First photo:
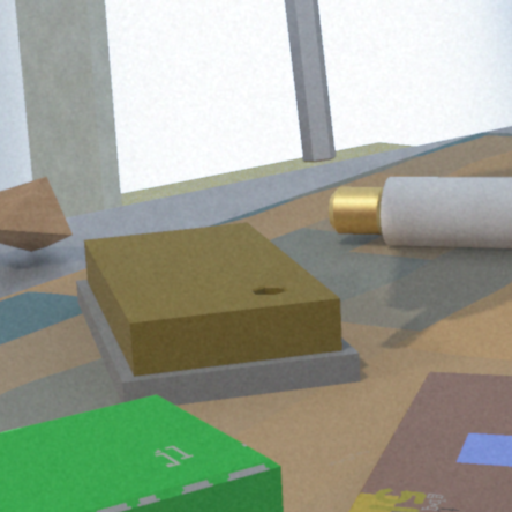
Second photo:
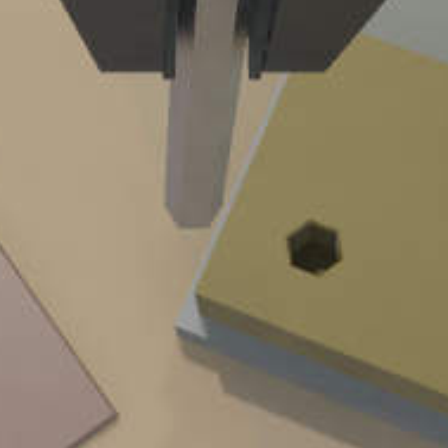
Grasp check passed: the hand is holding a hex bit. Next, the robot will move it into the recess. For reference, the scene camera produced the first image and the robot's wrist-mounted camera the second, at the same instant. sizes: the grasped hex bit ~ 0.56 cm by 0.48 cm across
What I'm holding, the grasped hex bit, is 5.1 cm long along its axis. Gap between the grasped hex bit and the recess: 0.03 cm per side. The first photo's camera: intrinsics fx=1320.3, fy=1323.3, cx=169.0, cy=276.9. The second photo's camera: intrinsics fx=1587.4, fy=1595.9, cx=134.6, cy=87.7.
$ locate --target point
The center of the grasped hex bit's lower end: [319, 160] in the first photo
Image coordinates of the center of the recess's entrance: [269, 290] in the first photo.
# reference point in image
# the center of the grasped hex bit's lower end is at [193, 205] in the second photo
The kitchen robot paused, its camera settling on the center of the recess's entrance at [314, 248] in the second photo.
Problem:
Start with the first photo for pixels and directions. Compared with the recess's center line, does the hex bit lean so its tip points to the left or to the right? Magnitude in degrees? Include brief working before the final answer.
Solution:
Tip at [319, 160]
20 mm back along its center line: [305, 36]
If it were straight, that would be at [314, 36]
The difference has a component of 8.7 px to the left
At about 6.29 px/mm, that's 8.7 / 6.29 = 1.4 mm
Its top leans asin(1.4 / 20) = 4° that way, so its tip points to the right
Final answer: 4 degrees right

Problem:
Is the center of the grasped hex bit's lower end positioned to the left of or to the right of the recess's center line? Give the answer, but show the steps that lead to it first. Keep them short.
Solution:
Tip at [319, 160], recess at [269, 290]
Gap along the axis ≈ 23.4 mm
Pushed straight in, it lands at [325, 299]
Its miss has a component of 55.9 px to the right
Scale that way ≈ 5.9 px/mm
Offset = 55.9 / 5.9 = 9.5 mm
Final answer: Right

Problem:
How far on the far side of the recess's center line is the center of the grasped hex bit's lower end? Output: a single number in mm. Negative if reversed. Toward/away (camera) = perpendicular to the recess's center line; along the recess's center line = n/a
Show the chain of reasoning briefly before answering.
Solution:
The first photo: tip at [319, 160], recess at [269, 290]
The second photo: tip at [193, 205], recess at [314, 248]
Let g be the gap along the axis, d the offset away from the first photo's camera, and s the offset to the right in the first photo
s ≈ 9.5 mm
In the first photo it looks 20.6 mm out along the axis: 0.97 g + 0.26 d - 0.01 s = 20.6
In the second photo it looks -11.7 mm across the axis (right is positive): 0.82 d - 0.58 s = -11.7
Solving: g = 23.4 mm, d = -7.5 mm
Final answer: -7.5

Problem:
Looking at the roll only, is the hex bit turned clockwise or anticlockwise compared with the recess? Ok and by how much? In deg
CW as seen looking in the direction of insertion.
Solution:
24 degrees anticlockwise

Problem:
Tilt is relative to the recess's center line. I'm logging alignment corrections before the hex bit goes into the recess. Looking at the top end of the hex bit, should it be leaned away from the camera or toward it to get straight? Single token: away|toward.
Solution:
toward
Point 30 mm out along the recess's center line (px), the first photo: [260, 117]
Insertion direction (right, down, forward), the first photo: [0.07, 0.97, 0.24]
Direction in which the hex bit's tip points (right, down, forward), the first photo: [0.13, 0.98, 0.17]
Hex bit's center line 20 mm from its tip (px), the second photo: [200, 126]
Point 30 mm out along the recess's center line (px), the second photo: [315, 150]
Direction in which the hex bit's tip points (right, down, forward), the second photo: [0.00, 0.40, 0.92]
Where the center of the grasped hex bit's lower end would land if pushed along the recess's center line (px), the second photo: [207, 275]
